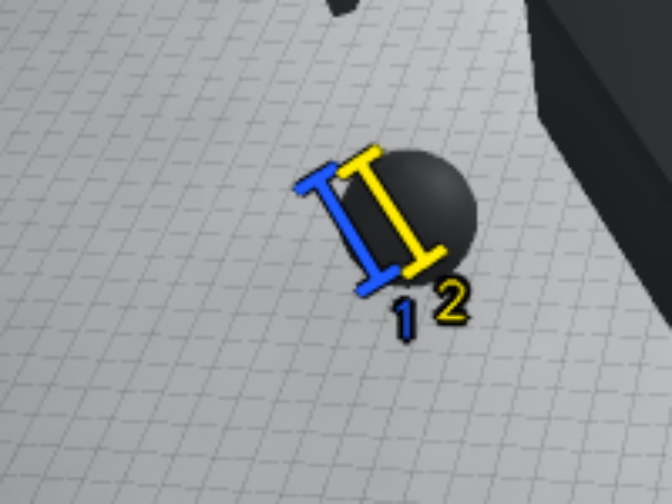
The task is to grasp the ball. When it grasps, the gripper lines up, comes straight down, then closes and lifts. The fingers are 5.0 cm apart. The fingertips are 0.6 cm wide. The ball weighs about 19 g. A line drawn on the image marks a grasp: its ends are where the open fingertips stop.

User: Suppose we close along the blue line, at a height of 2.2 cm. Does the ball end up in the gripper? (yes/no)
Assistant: no
